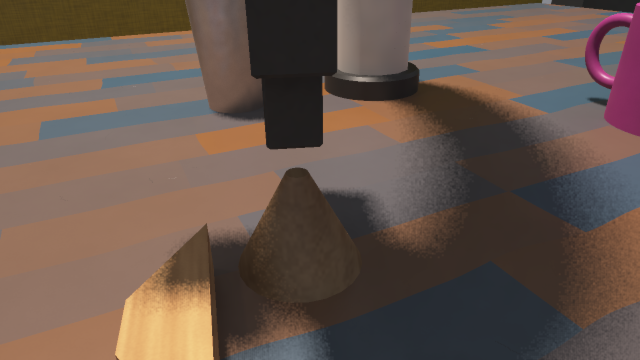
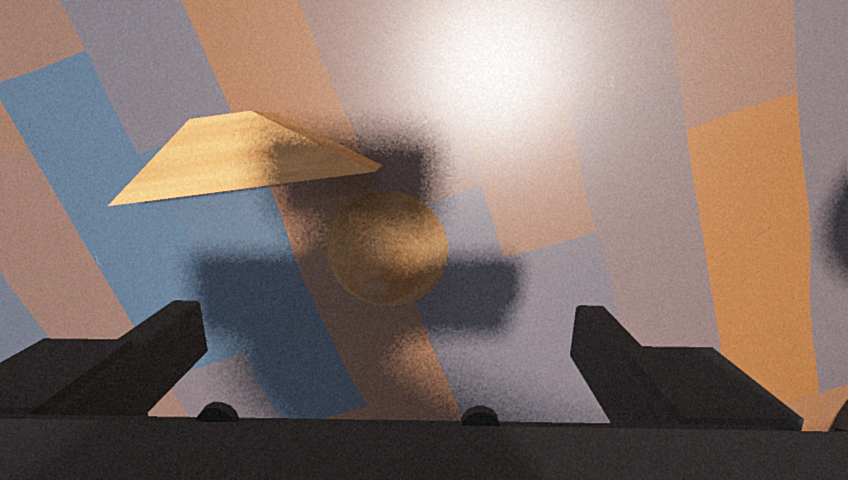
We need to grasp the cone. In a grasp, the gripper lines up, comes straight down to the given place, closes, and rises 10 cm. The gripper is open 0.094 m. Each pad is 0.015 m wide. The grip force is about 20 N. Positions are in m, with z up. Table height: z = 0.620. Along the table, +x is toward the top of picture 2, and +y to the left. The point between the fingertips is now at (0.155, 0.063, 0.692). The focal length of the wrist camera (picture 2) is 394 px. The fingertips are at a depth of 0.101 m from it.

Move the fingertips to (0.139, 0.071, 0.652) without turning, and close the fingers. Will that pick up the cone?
No
